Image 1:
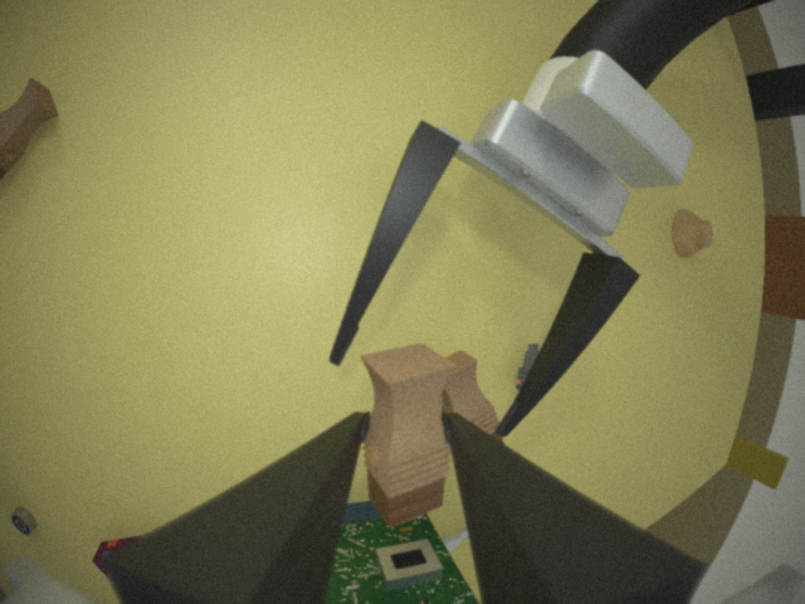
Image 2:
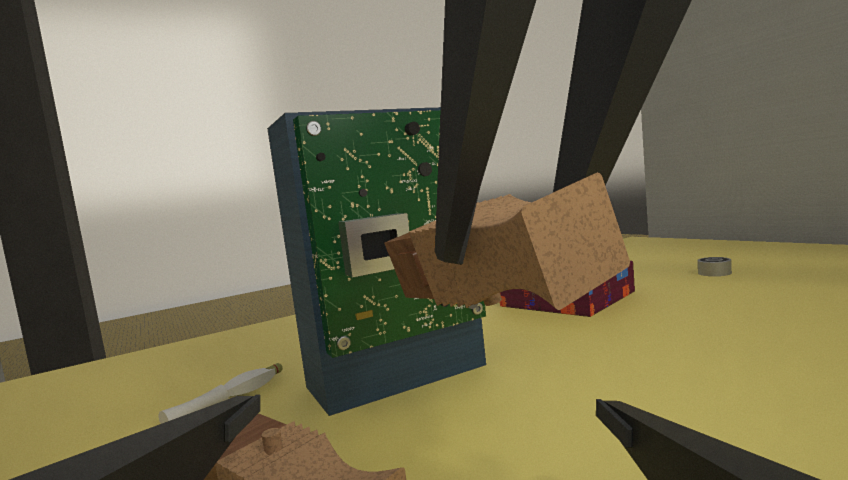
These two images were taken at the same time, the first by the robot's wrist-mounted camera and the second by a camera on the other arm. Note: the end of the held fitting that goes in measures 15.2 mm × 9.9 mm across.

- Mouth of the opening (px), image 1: (408, 559)
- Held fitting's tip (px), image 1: (405, 513)
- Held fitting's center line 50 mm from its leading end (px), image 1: (406, 429)
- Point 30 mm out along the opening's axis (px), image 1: (409, 517)
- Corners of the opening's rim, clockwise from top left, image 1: (389, 554), (420, 548), (427, 563), (395, 570)
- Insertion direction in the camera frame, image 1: [0.00, 0.99, 0.15]
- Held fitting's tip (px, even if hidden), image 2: (415, 257)
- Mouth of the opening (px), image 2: (380, 244)
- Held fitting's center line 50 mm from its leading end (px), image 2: (498, 247)
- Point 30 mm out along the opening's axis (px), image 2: (411, 248)
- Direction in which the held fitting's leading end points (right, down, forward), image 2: [-0.47, 0.07, 0.88]
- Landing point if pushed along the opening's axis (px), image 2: (383, 251)
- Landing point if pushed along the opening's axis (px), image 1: (404, 555)
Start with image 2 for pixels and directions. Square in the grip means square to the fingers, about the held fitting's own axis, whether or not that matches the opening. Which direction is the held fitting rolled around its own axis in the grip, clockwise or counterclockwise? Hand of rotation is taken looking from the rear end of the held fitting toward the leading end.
Counterclockwise
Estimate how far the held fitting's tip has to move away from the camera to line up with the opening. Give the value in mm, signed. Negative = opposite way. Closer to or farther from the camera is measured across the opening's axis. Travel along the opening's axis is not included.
-2.0
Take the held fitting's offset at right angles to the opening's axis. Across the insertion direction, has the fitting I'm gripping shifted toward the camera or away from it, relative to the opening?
It has shifted away from the camera.
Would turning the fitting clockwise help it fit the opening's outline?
Yes.
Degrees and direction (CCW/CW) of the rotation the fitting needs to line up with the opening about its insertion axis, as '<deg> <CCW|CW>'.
12 CW
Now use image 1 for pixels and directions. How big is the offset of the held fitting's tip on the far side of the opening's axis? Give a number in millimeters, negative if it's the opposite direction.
2.7
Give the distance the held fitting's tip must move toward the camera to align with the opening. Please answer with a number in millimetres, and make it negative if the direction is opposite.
2.7
